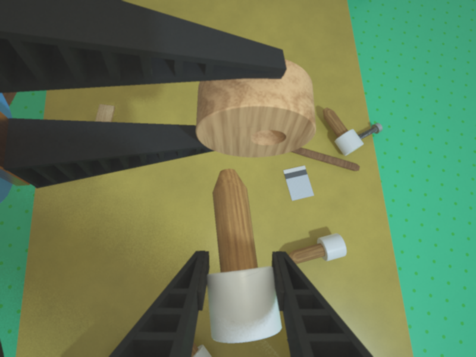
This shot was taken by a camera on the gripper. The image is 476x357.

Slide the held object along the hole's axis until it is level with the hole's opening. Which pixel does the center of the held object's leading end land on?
[227, 143]
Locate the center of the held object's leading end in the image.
[227, 171]
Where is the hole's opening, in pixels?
[268, 138]
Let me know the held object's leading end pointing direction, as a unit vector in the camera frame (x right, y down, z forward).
[-0.12, -0.95, 0.28]
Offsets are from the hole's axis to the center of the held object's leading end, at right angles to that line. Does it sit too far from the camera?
Yes.
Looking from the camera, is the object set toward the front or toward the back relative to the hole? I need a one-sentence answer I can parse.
It is set toward the back.
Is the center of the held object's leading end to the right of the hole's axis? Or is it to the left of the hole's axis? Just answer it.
Left
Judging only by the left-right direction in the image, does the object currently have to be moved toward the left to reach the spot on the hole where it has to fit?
No
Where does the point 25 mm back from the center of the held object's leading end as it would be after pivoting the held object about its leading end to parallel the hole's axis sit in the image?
[226, 239]
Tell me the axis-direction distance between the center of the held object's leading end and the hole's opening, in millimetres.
11.4 mm
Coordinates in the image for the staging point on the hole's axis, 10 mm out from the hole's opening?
[268, 163]
